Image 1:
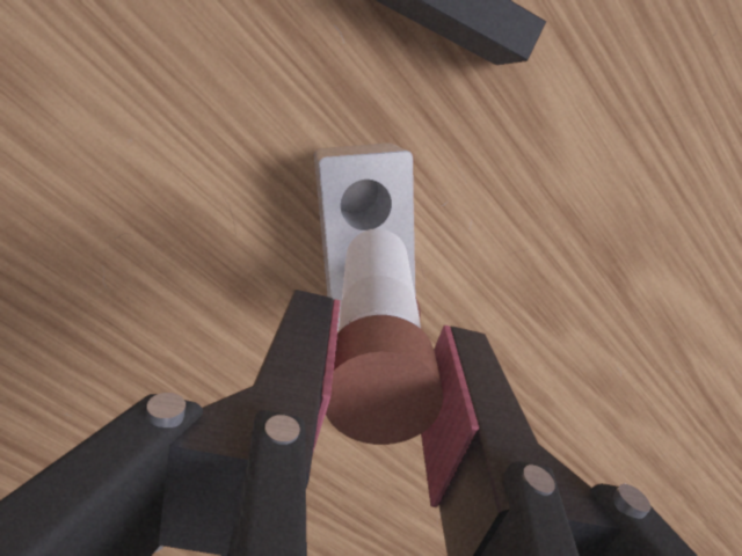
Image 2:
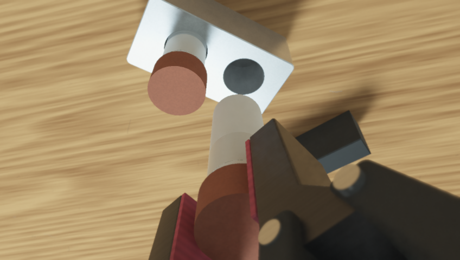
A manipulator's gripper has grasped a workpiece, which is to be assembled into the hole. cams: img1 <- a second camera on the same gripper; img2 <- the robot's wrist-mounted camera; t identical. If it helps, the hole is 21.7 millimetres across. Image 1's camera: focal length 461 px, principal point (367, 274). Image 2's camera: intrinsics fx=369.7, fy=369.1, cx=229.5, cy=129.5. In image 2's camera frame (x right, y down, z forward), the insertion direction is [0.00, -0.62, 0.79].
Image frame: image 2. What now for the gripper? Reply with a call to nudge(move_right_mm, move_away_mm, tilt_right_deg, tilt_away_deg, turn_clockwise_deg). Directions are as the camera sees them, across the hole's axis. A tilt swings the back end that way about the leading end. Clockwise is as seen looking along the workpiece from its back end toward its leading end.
nudge(3.5, 7.1, -1, 11, 0)
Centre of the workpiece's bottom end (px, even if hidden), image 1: (376, 256)
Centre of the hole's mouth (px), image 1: (366, 205)
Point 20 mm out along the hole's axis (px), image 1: (375, 217)
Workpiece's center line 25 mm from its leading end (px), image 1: (378, 293)
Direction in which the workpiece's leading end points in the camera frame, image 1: [0.00, -0.45, 0.89]
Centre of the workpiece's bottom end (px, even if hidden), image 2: (237, 115)
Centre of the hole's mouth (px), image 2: (243, 77)
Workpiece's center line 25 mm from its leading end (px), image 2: (238, 145)
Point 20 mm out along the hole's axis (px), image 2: (244, 98)
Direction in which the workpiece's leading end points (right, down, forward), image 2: [0.00, -0.45, 0.89]
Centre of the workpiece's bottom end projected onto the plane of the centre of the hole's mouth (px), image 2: (236, 65)
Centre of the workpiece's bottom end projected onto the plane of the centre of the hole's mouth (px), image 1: (357, 222)

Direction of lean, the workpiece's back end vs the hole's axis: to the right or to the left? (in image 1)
Left

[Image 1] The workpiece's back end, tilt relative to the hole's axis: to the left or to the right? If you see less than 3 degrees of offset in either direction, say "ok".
Left
